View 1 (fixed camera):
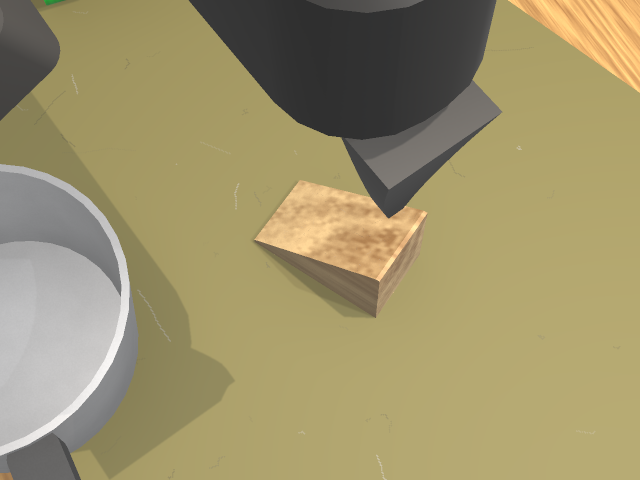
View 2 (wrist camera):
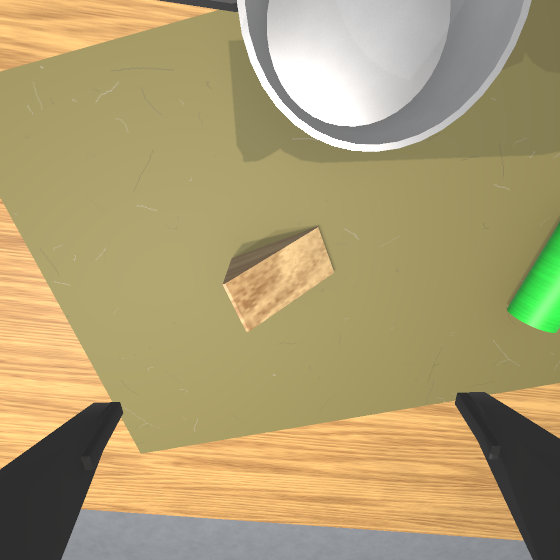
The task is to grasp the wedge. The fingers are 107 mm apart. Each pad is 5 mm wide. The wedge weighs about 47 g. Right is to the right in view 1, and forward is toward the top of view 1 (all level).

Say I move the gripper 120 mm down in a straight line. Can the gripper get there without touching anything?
Yes
